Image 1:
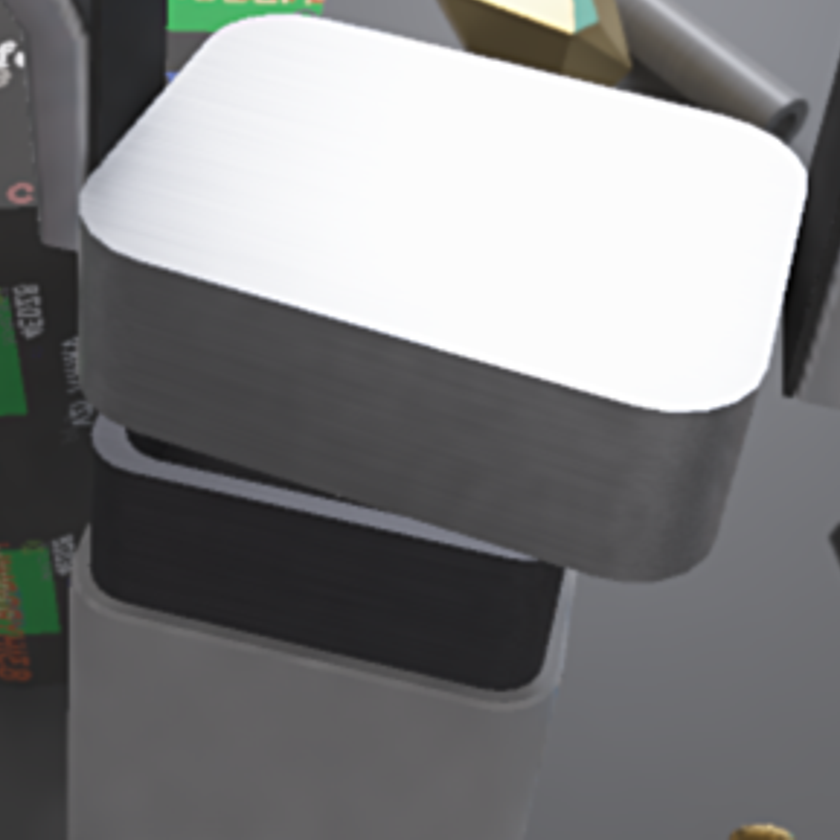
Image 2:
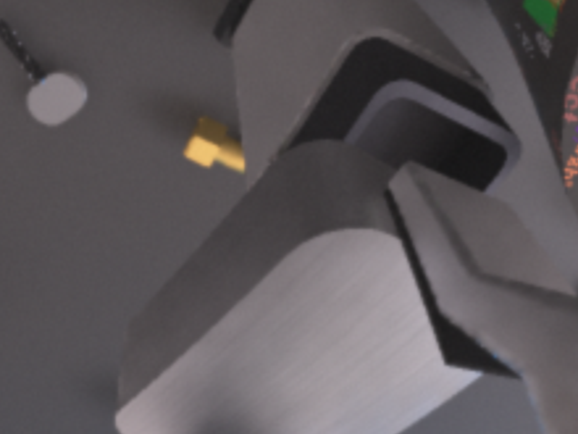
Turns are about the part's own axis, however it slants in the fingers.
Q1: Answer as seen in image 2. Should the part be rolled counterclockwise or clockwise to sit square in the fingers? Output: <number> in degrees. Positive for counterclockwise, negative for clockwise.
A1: +7
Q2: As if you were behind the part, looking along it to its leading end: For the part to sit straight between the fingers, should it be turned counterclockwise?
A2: Yes
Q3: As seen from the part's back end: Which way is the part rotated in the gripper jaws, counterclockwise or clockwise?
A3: Clockwise
